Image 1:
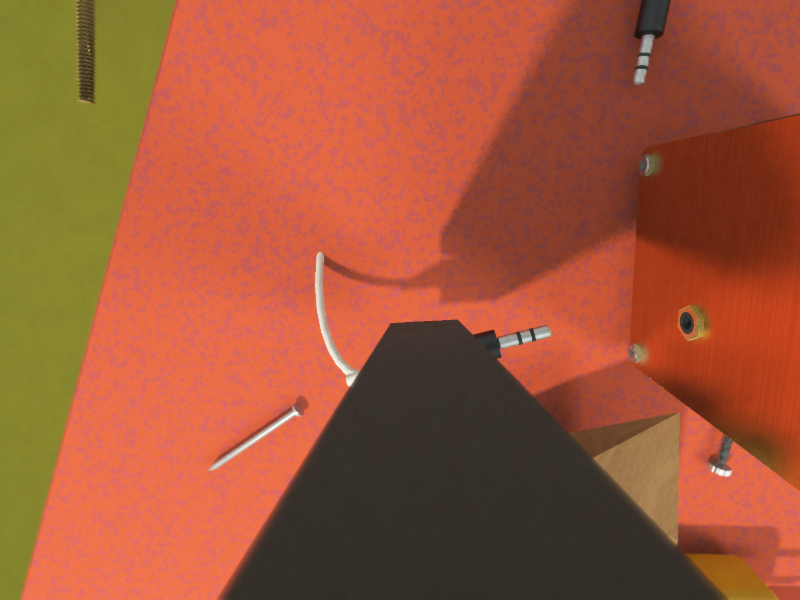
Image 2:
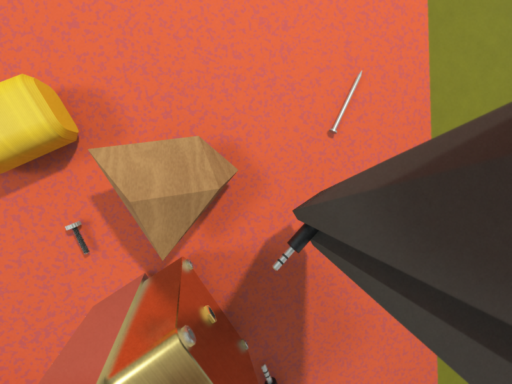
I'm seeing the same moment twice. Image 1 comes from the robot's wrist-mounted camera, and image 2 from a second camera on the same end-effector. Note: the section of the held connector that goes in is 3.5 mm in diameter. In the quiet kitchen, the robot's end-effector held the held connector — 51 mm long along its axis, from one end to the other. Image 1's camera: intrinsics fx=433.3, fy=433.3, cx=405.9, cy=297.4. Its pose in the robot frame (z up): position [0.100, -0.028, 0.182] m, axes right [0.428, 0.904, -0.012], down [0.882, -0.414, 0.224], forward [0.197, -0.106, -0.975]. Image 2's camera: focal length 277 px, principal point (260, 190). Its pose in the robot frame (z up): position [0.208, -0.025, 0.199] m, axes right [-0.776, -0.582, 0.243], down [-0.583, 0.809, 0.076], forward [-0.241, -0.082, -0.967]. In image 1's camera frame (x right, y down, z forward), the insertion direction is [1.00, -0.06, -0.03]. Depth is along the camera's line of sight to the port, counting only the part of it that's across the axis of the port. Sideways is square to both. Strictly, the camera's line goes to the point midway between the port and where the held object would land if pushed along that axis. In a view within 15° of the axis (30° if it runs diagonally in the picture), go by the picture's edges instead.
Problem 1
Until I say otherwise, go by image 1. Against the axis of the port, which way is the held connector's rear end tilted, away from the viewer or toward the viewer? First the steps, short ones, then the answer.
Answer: If it were straight, the held connector would be seen about 73° from end-on
It's seen about 81° from end-on
Its rear end leans 81 - 73 = 8° away from the viewer, so its tip points toward the viewer
So: Away
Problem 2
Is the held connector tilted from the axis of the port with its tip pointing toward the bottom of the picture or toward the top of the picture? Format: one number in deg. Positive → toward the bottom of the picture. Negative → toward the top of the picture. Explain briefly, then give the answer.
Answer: Tip at (549, 330)
10 mm back along its center line: (512, 339)
If it were straight, that would be at (511, 332)
The difference has a component of 7.4 px toward the bottom of the picture
At about 3.79 px/mm, that's 7.4 / 3.79 = 2.0 mm
Its rear end leans asin(2.0 / 10) = 12° that way, so its tip points toward the top of the picture
So: -12
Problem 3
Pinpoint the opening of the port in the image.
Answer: (686, 323)
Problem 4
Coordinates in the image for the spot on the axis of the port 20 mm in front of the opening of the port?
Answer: (609, 327)
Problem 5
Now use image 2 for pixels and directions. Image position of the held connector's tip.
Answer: (274, 268)
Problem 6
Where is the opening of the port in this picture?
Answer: (212, 312)
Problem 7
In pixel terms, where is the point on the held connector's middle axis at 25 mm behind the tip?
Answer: (307, 231)
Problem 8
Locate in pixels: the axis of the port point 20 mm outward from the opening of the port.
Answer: (247, 287)
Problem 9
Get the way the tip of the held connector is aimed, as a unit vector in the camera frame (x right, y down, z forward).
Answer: [-0.68, 0.71, -0.17]
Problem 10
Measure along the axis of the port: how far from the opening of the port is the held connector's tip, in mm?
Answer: 35.6 mm
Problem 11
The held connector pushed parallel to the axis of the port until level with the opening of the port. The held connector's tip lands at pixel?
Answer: (212, 312)
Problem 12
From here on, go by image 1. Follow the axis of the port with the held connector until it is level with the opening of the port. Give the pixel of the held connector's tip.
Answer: (686, 323)
